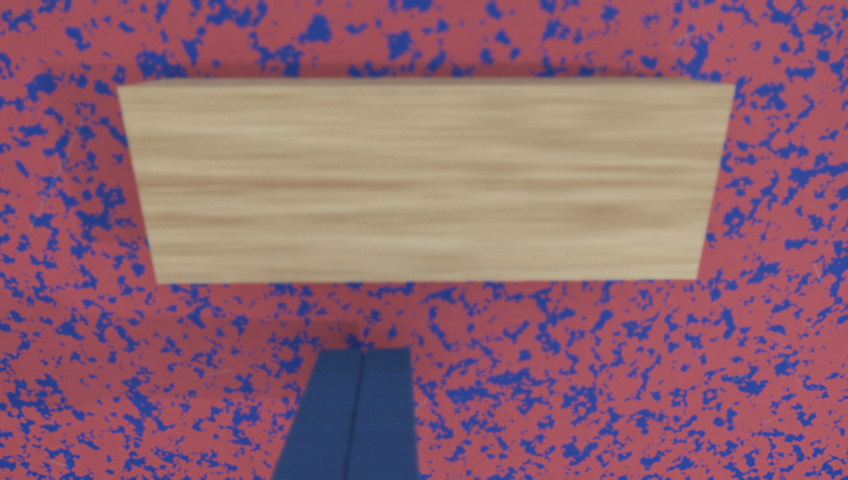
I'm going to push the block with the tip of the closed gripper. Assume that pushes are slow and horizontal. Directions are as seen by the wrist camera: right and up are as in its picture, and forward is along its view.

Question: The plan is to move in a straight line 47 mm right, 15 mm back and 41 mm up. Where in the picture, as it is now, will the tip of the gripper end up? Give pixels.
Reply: (653, 158)

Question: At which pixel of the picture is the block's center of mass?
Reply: (427, 177)

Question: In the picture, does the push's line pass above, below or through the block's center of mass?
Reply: Below it

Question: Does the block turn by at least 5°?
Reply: Yes
